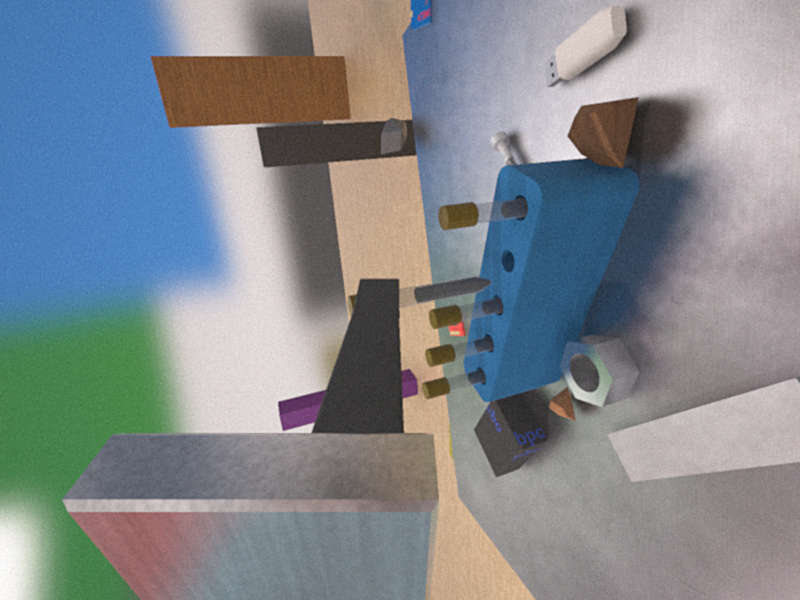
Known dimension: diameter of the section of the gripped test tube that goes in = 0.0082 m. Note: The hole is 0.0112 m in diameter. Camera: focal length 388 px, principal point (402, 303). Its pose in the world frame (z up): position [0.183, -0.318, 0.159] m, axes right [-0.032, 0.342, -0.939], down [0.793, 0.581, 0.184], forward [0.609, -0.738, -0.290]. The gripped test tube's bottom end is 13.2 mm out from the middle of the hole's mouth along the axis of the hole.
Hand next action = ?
Shift the gripped test tube 8.2 mm toward the top of the picture and 3.7 mm away from the viewer. Then push it straight in.
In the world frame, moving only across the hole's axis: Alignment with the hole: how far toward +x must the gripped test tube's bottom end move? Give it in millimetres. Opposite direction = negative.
-4.3
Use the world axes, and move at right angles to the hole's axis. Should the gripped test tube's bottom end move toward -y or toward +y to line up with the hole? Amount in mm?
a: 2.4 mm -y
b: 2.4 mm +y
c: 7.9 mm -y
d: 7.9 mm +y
c
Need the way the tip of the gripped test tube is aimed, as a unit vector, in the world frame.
[0.01, 0.00, -1.00]
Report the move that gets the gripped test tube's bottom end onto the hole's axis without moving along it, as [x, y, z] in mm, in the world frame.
[-4.3, -7.9, 0.0]
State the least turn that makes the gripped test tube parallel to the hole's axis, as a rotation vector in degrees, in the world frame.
[0, 0, 0]
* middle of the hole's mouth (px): (507, 261)
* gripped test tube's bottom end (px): (490, 281)
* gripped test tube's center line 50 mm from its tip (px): (389, 300)
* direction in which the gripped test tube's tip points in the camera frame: [0.94, -0.18, 0.29]
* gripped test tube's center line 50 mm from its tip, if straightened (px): (389, 301)
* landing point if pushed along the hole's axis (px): (515, 277)
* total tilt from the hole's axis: 0°
